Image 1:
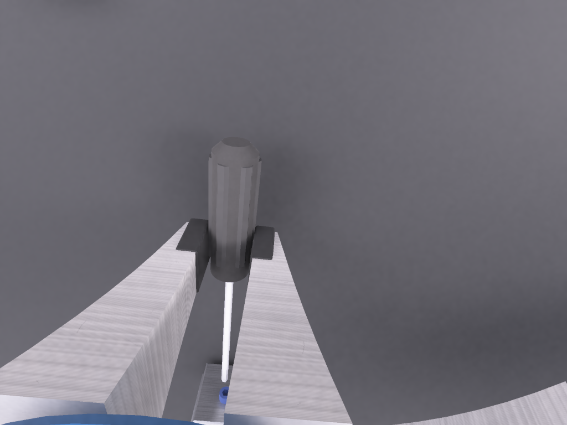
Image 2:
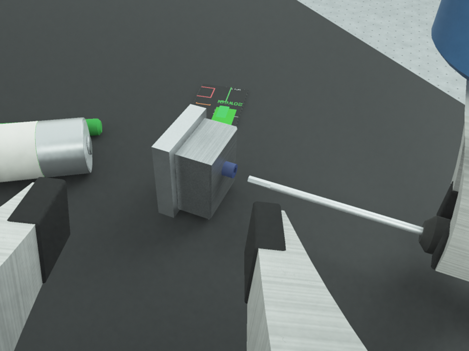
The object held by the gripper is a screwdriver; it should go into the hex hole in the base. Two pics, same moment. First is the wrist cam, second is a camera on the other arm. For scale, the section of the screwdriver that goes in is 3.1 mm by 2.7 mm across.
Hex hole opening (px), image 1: [225, 392]
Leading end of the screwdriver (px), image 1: [224, 379]
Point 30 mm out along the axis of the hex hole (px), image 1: [227, 355]
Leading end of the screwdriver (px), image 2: [248, 178]
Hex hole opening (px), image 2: [234, 171]
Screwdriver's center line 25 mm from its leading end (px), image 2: [306, 196]
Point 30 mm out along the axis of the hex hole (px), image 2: [304, 192]
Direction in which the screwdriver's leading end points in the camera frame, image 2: [-0.92, -0.28, 0.27]
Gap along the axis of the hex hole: 5.8 mm
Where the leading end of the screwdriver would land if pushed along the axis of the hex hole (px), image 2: [235, 175]
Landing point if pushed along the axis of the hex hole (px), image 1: [224, 386]
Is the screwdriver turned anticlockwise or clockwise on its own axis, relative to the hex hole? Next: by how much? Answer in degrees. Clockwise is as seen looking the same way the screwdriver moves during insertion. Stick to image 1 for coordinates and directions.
Hard to tell from this view: probably between 33° clockwise and 6° anticlockwise. I'd look again from closer, or from another side.
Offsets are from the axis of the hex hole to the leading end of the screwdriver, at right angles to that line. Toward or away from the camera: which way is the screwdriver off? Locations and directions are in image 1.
Away from the camera
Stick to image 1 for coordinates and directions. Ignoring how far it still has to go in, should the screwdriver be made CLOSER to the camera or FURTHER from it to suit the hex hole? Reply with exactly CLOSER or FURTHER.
CLOSER
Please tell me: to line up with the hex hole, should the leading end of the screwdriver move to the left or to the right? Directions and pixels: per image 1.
Right
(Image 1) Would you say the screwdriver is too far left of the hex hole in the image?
Yes
